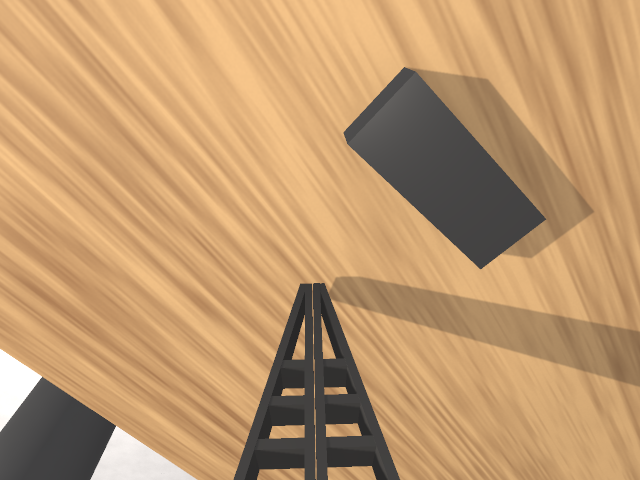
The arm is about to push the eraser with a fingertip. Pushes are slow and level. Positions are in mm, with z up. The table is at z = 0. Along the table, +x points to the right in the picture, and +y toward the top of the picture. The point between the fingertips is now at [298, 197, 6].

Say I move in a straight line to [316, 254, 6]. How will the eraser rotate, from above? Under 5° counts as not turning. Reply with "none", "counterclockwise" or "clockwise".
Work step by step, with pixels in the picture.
The push goes from [312, 293] to [386, 102].
In the picture, it goes mostly up.
The center of mass is at [445, 176].
The push's line passes left of the center of mass.
Pushing up, left of the center of mass, turns it clockwise.
Answer: clockwise

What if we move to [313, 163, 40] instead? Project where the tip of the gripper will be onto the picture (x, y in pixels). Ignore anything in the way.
[370, 464]

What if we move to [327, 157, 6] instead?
[394, 380]
